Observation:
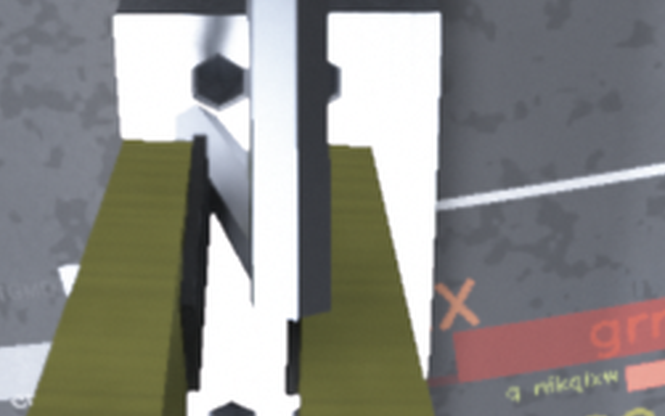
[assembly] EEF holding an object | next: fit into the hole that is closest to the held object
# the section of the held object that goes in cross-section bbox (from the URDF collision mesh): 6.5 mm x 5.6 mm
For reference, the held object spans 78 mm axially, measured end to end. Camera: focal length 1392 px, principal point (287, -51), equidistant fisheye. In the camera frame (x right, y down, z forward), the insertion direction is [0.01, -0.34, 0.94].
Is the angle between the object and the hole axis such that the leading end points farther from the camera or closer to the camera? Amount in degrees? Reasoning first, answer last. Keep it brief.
Leading end at (195, 127)
50 mm back along its center line: (246, 202)
If it were straight, that would be at (157, 365)
The difference has a component of 153.1 px closer to the camera
At about 8.81 px/mm, that's 153.1 / 8.81 = 17.4 mm
Its back end leans asin(17.4 / 50) = 20° that way, so its leading end points farther from the camera
=> farther, 20°
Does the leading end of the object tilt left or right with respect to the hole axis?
left
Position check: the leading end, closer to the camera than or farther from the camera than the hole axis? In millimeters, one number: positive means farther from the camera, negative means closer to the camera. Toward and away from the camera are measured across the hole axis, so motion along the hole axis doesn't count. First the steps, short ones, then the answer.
Leading end at (195, 127), hole at (219, 83)
Gap along the axis ≈ 7.9 mm
Pushed straight in, it lands at (199, 100)
Its miss has a component of 19.3 px farther from the camera
Scale that way ≈ 6.82 px/mm
Offset = 19.3 / 6.82 = 2.8 mm
=> 2.8
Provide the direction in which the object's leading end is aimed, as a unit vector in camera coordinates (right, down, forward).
[-0.16, -0.01, 0.99]
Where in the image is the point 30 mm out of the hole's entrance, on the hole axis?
(203, 198)
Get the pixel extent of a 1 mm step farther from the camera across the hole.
6.9
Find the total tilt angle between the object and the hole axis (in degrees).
22°
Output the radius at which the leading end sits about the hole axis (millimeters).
3.6 mm
